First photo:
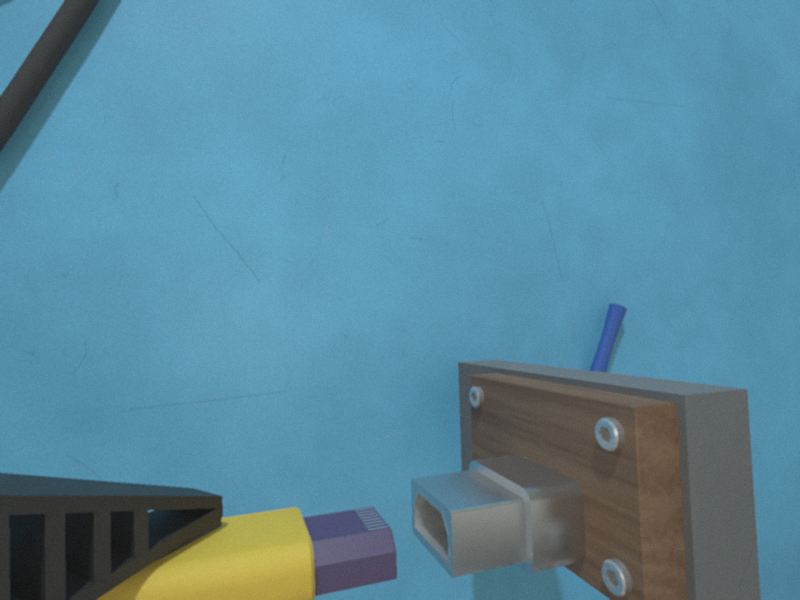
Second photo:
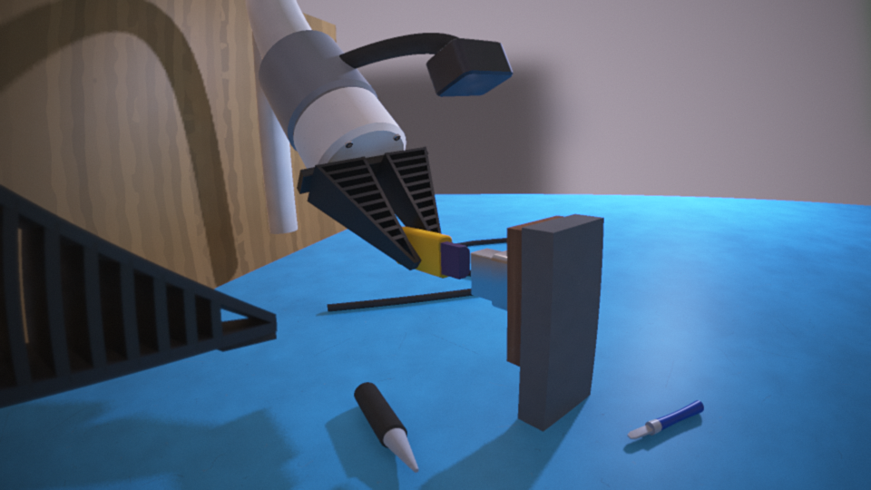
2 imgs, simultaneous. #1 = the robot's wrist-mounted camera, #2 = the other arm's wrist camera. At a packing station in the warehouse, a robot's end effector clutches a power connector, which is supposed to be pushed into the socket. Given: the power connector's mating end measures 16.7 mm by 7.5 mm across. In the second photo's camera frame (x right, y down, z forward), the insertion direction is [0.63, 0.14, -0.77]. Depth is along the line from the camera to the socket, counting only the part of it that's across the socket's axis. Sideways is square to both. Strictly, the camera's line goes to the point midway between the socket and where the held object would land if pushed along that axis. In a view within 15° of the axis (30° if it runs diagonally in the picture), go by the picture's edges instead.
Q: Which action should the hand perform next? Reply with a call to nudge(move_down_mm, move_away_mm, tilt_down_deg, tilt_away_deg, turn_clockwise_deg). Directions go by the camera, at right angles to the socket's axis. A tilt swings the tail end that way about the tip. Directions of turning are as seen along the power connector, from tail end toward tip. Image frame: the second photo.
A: nudge(2.5, 1.0, 0, 0, 1)
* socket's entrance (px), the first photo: (429, 523)
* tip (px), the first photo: (382, 537)
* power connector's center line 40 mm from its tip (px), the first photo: (143, 579)
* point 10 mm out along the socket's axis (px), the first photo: (381, 531)
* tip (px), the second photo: (464, 262)
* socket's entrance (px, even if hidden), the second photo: (479, 271)
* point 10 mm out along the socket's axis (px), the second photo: (465, 267)
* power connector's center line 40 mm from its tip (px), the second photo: (416, 249)
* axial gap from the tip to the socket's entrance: 10.6 mm
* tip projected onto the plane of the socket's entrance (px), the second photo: (479, 266)
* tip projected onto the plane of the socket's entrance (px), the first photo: (435, 527)
